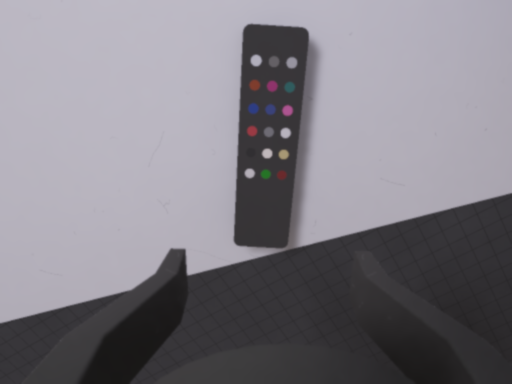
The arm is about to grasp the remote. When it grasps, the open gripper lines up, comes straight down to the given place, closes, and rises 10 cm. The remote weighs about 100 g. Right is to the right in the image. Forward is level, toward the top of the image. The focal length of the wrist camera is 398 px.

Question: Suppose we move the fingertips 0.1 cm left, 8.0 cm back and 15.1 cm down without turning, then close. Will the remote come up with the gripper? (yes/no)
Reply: no

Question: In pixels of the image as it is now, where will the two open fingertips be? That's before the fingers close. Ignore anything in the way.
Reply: (222, 251) and (301, 252)

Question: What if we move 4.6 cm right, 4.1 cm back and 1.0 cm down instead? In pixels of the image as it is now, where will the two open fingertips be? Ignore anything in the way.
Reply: (296, 336) and (438, 337)

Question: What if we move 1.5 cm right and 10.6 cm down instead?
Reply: (236, 180) and (338, 182)
